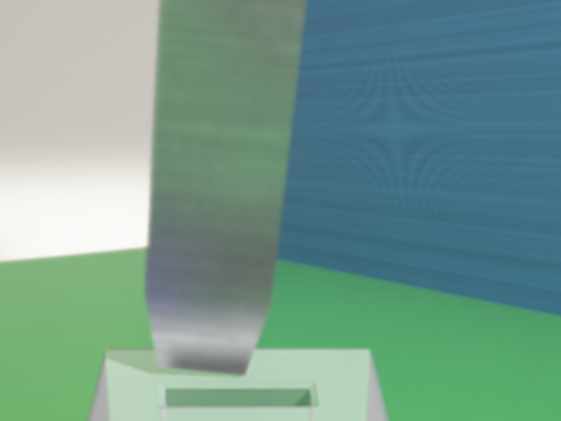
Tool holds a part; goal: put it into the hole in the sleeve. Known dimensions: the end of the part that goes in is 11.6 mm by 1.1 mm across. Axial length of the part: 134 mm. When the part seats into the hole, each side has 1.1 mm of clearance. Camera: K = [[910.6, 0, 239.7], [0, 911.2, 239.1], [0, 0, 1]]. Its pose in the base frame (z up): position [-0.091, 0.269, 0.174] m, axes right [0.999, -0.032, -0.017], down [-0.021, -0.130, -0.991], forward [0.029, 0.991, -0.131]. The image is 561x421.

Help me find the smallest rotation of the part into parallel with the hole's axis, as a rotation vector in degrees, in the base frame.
[0, -5, -2]
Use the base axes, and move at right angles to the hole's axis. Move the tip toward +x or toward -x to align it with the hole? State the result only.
+x
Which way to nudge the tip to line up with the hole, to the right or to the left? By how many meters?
Right, 0.0034 m
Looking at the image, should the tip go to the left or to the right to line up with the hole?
Right
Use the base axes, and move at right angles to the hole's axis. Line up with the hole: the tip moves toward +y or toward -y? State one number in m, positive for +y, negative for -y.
-0.0029
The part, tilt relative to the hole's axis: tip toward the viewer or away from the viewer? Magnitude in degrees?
0°
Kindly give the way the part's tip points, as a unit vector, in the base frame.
[-0.10, 0.29, -0.95]
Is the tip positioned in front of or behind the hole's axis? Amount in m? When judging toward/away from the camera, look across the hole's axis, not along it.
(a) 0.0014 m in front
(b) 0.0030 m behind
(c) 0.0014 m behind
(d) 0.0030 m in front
b
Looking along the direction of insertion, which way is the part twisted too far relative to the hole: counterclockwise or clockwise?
clockwise
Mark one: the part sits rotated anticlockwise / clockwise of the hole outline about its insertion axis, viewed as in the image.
clockwise
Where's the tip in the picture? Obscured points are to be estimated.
(201, 369)
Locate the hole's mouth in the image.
(237, 392)
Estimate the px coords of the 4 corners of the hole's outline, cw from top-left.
(164, 383), (309, 383), (312, 402), (162, 402)
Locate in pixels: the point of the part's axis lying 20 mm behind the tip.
(218, 173)
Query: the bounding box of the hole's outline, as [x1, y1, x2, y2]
[162, 383, 312, 402]
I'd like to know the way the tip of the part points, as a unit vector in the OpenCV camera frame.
[-0.09, 0.91, 0.41]
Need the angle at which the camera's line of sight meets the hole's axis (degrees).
56°
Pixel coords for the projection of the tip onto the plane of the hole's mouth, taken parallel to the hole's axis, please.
(201, 375)
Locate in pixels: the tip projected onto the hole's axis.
(237, 386)
